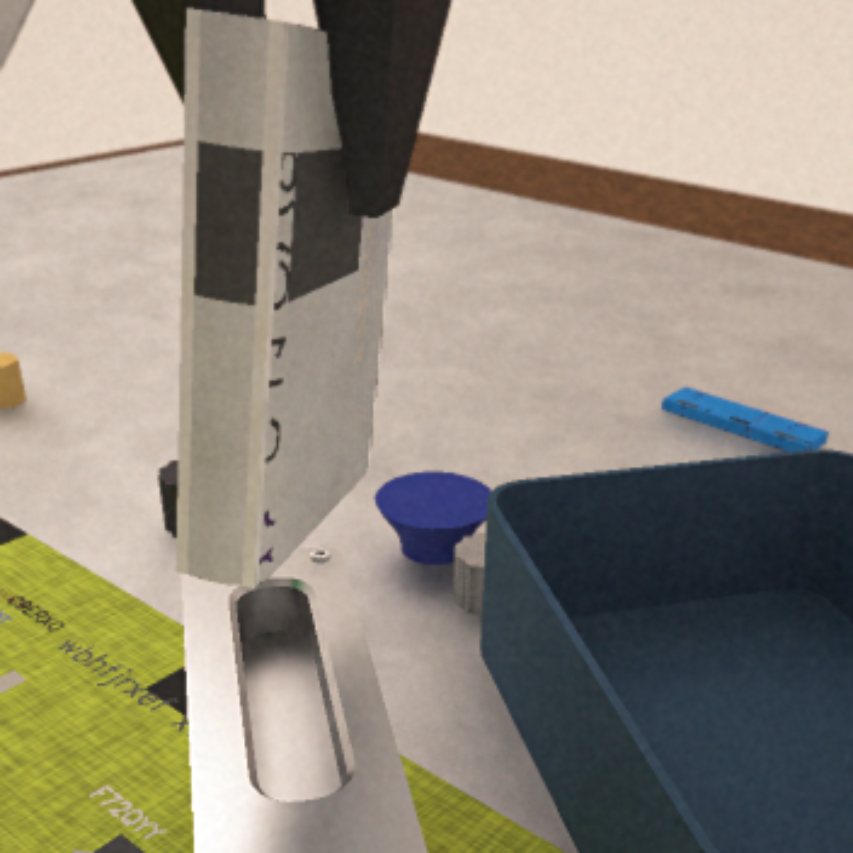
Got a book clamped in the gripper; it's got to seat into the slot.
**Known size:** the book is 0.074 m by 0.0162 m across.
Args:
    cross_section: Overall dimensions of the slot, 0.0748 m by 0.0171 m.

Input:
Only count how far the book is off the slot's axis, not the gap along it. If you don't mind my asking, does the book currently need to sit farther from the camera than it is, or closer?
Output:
closer
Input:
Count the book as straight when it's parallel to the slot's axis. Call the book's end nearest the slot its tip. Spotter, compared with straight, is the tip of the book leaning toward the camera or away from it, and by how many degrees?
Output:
Toward the camera, 7°
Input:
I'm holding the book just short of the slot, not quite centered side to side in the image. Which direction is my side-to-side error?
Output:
Rightward.
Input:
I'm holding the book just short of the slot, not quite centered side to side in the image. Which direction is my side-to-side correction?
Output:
Leftward.
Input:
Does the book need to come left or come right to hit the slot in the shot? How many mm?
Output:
Left, 2.4 mm
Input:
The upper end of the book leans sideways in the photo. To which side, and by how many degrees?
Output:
Right, 7°
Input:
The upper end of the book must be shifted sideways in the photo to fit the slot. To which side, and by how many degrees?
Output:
Left, 7°
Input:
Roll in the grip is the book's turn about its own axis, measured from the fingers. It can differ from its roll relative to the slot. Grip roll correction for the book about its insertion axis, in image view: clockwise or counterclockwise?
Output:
clockwise
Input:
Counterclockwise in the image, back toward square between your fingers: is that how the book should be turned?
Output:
No
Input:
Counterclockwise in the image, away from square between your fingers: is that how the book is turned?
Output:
Yes
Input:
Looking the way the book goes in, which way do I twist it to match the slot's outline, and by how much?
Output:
Counterclockwise, 26°
